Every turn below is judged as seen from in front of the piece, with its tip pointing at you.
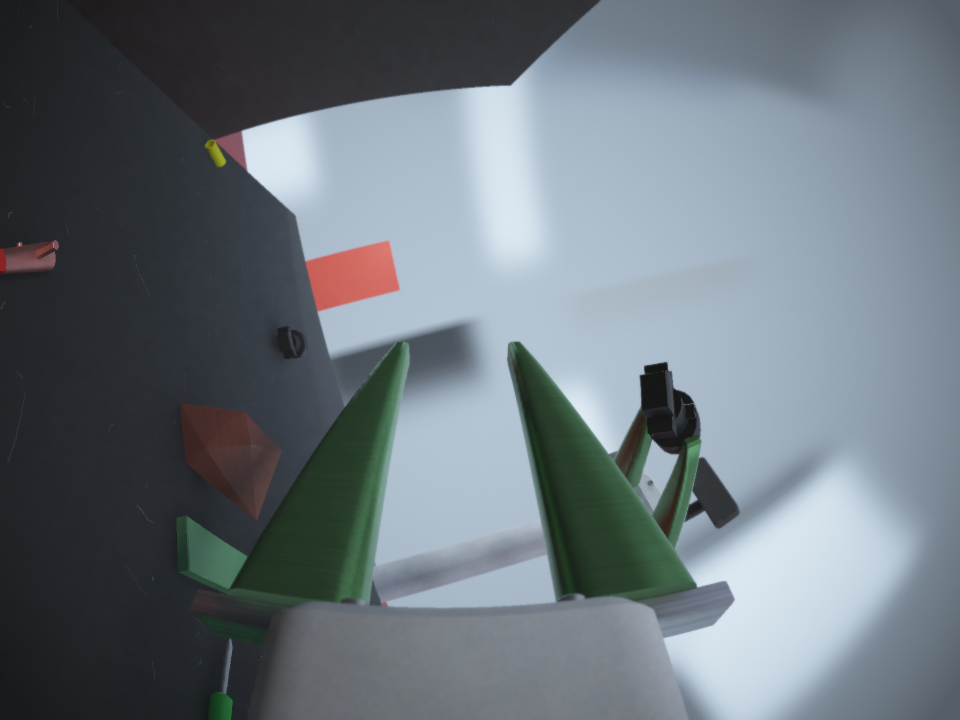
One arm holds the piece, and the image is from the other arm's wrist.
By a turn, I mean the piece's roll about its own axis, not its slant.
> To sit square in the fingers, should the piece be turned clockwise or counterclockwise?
counterclockwise

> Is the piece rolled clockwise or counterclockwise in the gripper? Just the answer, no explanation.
clockwise
